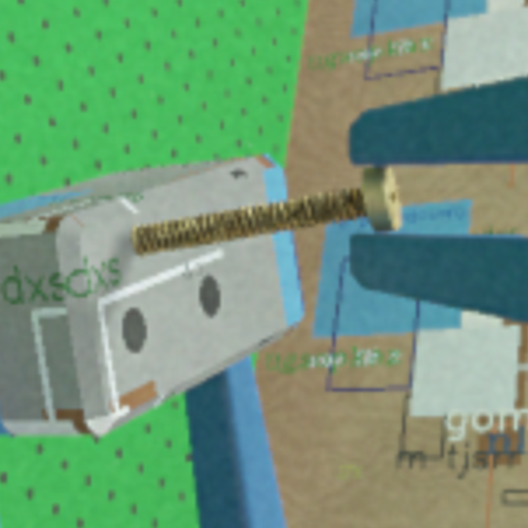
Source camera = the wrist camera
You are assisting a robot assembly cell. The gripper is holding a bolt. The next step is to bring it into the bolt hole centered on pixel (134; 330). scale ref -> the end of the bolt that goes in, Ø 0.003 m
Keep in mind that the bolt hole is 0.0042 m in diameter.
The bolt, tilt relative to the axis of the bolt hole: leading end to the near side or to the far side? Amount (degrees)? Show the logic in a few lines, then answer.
If it were straight, the bolt would be seen about 59° from end-on
It's seen about 72° from end-on
Its tail end leans 72 - 59 = 13° to the far side, so its leading end points to the near side
Answer: Near side, 13°

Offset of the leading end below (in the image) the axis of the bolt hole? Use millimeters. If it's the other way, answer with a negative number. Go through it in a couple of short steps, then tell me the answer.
Leading end at [136, 241], bolt hole at [134, 330]
Gap along the axis ≈ 0.8 mm
Pushed straight in, it lands at [128, 242]
Its miss has a component of 88.3 px toward the top of the picture
Scale that way ≈ 11.05 px/mm
Offset = 88.3 / 11.05 = 8.0 mm
Answer: -8.0

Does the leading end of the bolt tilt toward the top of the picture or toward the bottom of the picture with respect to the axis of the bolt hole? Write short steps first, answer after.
Leading end at [136, 241]
20 mm back along its center line: [355, 203]
If it were straight, that would be at [341, 224]
The difference has a component of 21.4 px toward the top of the picture
At about 11.85 px/mm, that's 21.4 / 11.85 = 1.8 mm
Its tail end leans asin(1.8 / 20) = 5° that way, so its leading end points toward the bottom of the picture
Answer: Down

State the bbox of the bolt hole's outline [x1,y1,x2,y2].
[121, 307, 146, 353]

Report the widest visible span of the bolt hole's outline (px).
47 px

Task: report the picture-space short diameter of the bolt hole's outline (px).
24 px

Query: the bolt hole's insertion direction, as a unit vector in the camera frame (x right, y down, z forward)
[-0.81, 0.09, 0.58]

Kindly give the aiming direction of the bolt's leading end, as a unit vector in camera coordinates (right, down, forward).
[-0.91, 0.17, 0.37]

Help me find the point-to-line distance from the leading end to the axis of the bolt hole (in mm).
8.0 mm
